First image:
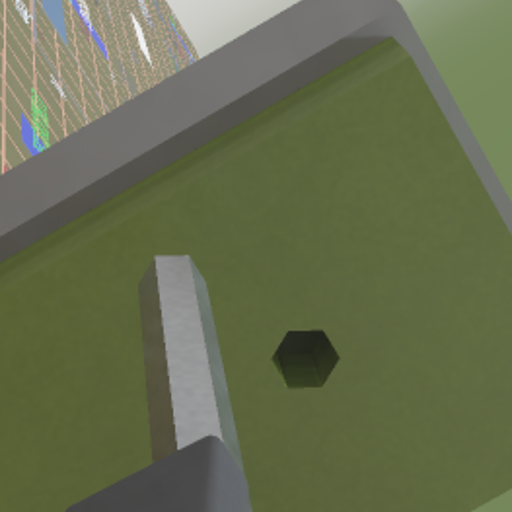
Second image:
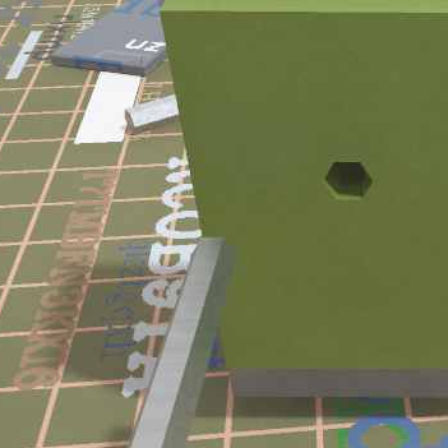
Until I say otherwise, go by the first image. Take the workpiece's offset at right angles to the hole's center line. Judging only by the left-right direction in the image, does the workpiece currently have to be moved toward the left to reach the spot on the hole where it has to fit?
No
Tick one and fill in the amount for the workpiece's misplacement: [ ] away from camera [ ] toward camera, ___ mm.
Toward camera, 14.1 mm
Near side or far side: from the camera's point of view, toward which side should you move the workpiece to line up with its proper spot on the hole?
Far side
